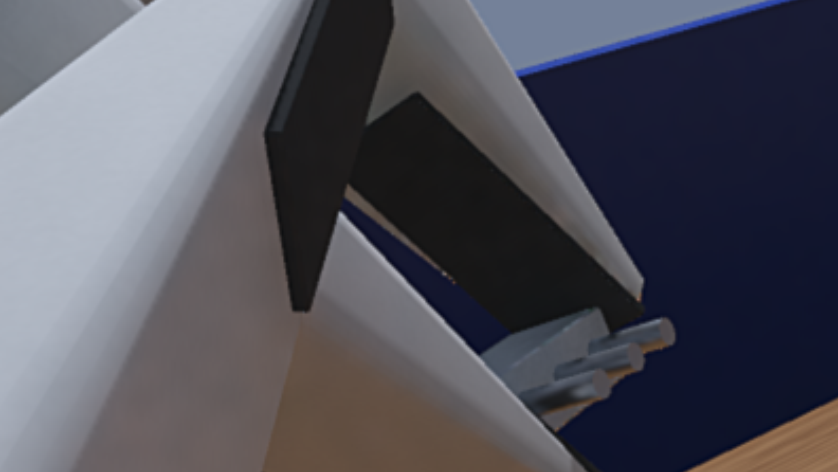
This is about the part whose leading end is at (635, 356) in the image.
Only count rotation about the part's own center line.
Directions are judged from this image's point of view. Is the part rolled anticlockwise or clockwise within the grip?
clockwise
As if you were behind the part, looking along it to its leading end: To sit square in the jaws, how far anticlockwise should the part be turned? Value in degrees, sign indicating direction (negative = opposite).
-26
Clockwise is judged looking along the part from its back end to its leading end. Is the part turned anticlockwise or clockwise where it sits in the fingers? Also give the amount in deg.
anticlockwise, 26 deg
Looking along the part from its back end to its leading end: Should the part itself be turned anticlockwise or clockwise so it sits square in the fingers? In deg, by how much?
clockwise, 26 deg
